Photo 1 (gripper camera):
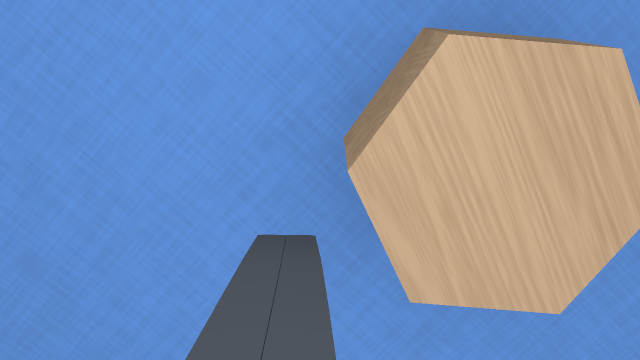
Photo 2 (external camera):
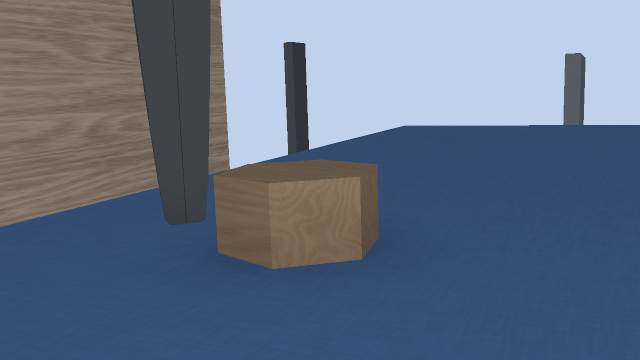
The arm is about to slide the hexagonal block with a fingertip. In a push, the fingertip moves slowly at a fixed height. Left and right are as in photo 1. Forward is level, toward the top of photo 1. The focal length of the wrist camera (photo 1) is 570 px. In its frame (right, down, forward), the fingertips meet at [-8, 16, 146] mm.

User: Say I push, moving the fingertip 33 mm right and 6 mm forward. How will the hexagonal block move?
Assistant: It slides, and turns counterclockwise by about 10° (seen from above).

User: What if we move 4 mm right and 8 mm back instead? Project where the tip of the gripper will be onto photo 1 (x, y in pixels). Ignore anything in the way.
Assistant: [304, 270]
